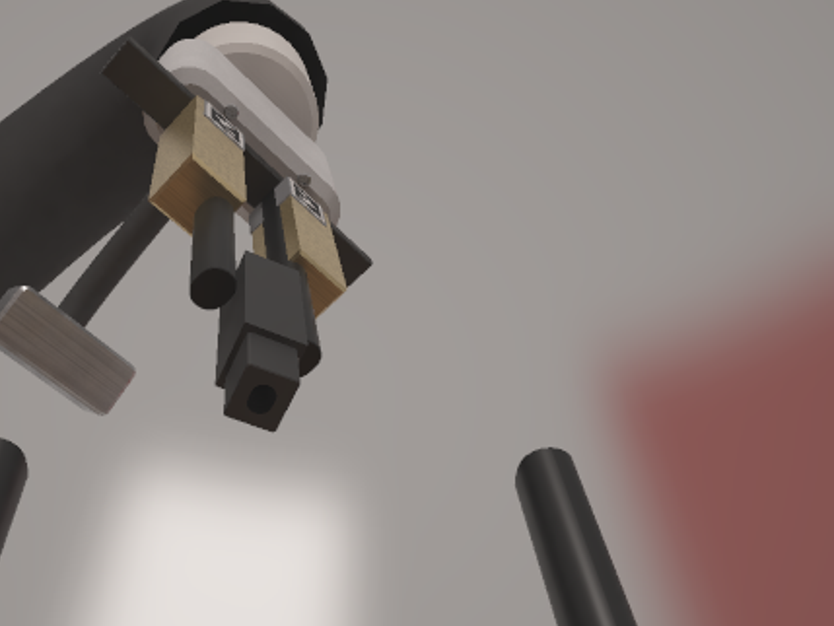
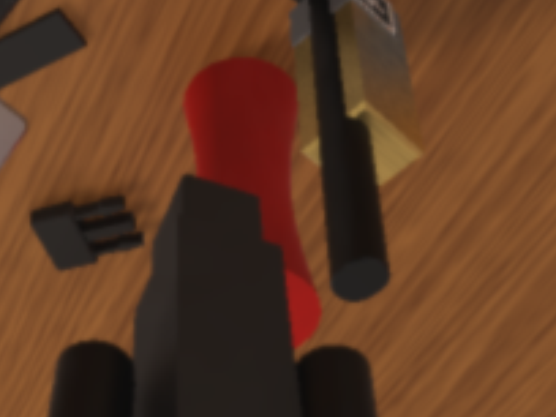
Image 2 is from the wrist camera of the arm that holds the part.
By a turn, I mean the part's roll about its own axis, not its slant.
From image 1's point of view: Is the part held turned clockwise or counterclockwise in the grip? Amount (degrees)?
counterclockwise, 20 degrees
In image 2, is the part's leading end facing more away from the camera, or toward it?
away
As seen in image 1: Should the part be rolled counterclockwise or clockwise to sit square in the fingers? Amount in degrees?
clockwise, 20 degrees
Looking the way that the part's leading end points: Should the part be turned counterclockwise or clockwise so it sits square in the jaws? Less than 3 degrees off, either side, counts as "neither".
counterclockwise
